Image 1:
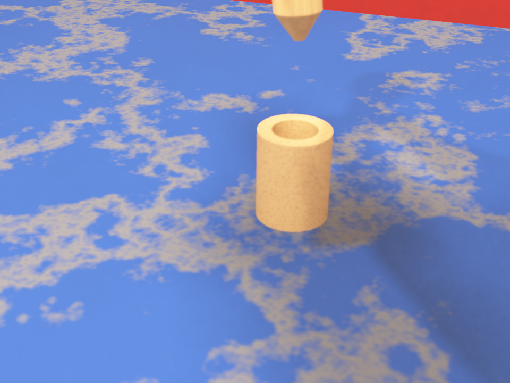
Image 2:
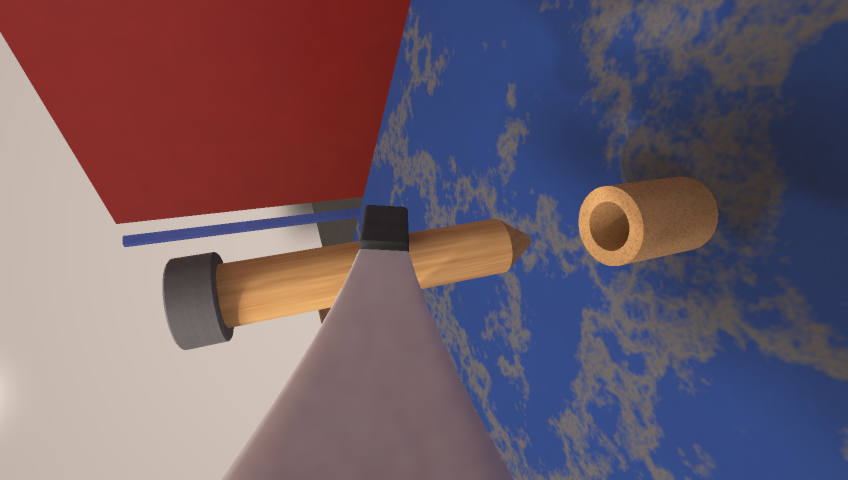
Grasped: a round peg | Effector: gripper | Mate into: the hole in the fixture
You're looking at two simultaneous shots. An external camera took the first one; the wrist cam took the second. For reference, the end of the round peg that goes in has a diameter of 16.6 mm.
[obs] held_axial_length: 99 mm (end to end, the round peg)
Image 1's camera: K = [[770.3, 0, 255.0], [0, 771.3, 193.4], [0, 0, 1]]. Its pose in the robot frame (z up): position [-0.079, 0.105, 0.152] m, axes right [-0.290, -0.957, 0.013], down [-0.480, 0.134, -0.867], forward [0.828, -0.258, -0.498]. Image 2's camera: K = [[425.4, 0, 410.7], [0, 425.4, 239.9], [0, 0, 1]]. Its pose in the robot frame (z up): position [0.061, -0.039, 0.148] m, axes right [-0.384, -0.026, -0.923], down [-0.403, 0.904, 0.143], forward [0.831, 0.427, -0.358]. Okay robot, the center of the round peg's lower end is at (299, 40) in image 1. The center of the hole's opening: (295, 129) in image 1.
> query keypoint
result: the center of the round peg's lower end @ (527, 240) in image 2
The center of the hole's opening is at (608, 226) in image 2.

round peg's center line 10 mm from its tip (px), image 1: (297, 10)
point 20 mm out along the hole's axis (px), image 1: (297, 76)
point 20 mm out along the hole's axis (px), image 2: (561, 234)
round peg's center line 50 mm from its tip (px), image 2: (369, 269)
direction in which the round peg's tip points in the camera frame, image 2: [0.95, -0.16, 0.26]
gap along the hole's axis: 3.32 cm
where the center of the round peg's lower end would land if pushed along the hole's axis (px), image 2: (608, 226)
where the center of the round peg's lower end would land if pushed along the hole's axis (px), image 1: (295, 129)
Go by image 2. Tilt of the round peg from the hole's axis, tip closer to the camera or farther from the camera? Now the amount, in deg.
closer, 6°
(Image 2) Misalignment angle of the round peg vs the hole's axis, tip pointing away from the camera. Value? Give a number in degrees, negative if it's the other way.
-6
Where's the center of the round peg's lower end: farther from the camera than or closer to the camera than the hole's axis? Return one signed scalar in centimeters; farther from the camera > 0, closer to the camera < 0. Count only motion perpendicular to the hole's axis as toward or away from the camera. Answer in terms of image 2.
-0.01
